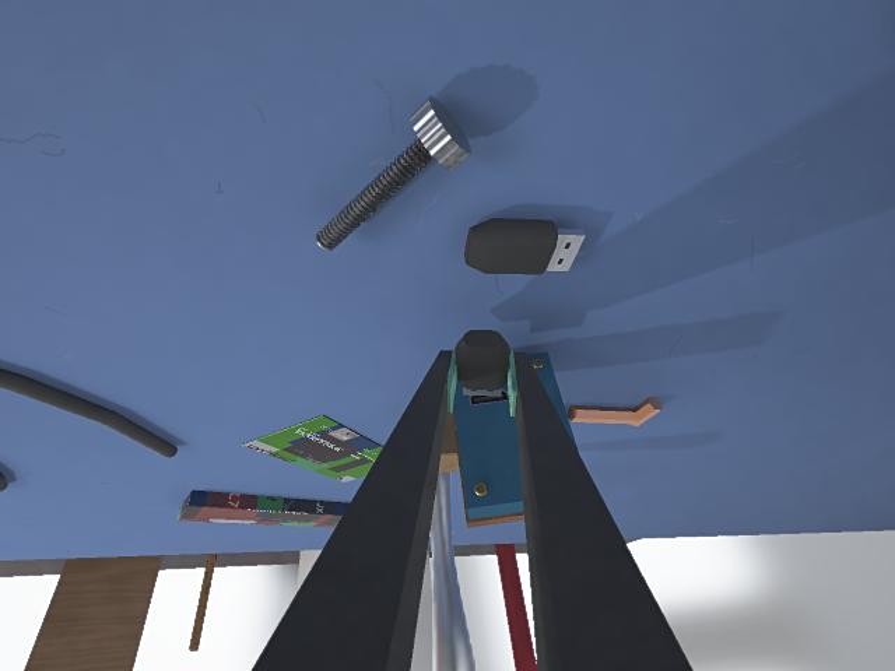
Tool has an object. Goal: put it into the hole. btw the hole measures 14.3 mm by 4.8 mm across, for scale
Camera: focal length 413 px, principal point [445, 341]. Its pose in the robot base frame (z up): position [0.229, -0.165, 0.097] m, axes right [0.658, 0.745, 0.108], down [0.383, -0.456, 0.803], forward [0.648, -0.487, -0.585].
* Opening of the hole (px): [488, 396]
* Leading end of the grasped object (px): [482, 390]
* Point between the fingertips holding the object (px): [482, 361]
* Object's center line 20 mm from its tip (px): [482, 361]
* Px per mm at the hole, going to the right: 2.6
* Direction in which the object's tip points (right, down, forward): [0.07, 0.58, 0.81]
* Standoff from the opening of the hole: 8.3 mm
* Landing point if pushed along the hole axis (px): [482, 400]
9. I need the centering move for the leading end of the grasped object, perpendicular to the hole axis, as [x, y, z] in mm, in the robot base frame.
[1.6, 2.2, -1.4]
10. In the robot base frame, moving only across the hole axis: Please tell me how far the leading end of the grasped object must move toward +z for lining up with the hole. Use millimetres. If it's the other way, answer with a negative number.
-1.4
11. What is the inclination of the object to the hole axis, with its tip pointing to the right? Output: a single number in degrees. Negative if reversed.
-1.3
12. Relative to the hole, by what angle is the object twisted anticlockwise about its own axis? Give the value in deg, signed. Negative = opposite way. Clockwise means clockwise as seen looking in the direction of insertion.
-10.6
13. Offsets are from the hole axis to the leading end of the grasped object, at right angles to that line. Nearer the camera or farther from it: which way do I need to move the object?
Farther from it.
